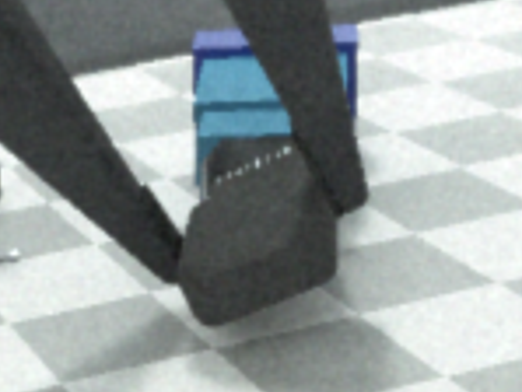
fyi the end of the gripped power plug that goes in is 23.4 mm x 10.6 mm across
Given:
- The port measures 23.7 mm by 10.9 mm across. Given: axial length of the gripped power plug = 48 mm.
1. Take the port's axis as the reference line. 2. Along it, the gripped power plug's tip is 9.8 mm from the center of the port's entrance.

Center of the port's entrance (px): (266, 168)
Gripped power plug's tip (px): (264, 185)
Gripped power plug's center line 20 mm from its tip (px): (260, 224)
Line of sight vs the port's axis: 19°
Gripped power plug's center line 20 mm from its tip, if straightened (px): (260, 223)
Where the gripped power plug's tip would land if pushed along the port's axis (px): (266, 168)
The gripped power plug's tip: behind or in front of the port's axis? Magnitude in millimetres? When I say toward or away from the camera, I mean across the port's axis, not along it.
0.0 mm
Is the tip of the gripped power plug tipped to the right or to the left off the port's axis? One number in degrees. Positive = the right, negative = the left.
0
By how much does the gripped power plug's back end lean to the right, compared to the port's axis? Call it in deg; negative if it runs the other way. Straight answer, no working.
0
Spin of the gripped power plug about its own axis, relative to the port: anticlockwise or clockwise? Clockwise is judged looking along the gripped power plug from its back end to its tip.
Anticlockwise
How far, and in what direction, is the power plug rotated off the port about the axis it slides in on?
23 degrees counterclockwise
